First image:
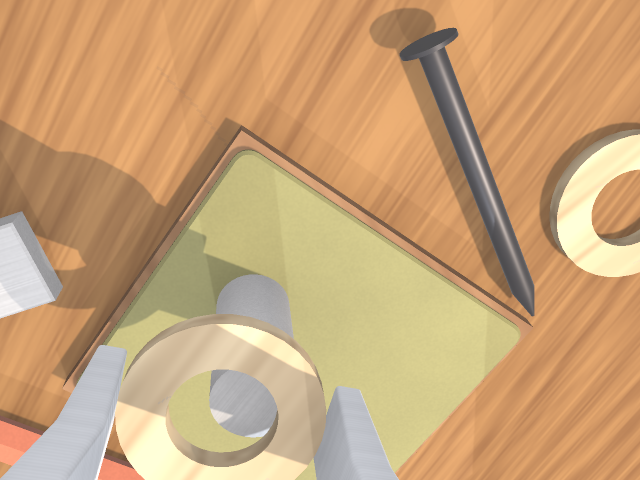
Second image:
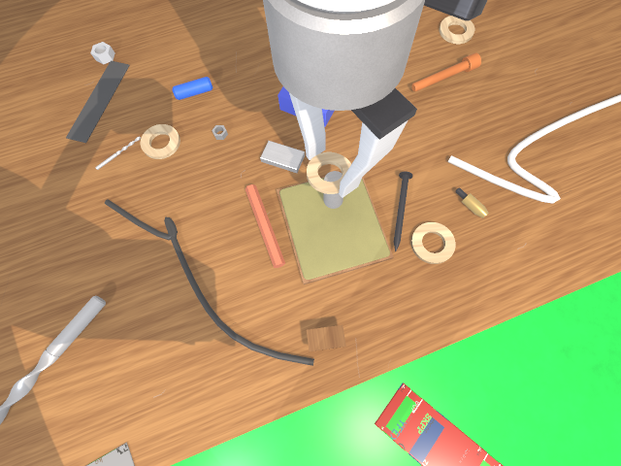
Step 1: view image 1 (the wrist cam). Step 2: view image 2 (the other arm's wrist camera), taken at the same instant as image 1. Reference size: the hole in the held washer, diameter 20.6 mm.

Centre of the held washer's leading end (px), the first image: (223, 406)
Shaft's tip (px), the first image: (255, 400)
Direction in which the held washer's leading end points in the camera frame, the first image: [-0.09, -0.30, 0.95]
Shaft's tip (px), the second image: (334, 180)
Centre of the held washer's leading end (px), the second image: (329, 174)
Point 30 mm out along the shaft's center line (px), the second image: (336, 161)
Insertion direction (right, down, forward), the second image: [0.02, 0.33, 0.94]
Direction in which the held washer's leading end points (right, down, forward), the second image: [-0.04, 0.42, 0.91]
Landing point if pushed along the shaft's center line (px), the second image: (329, 175)
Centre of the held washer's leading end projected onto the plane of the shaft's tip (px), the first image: (223, 398)
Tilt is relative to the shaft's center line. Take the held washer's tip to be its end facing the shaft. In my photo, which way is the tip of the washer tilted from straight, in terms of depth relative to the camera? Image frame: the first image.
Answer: Away from the camera
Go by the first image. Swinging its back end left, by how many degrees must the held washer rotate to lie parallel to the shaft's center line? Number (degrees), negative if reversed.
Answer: -1
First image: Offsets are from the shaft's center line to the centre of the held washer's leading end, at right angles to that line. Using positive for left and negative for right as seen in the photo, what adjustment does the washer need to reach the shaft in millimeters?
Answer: -6.1 mm
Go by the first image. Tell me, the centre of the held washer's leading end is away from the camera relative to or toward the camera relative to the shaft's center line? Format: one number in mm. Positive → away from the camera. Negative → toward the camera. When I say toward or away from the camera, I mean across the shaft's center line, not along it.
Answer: -0.7
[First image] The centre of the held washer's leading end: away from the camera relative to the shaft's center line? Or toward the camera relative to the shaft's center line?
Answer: Toward
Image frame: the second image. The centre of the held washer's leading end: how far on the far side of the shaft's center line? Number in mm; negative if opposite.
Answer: 4.2
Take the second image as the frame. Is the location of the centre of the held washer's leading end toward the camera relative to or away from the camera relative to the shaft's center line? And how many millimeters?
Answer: Away, 4.2 mm
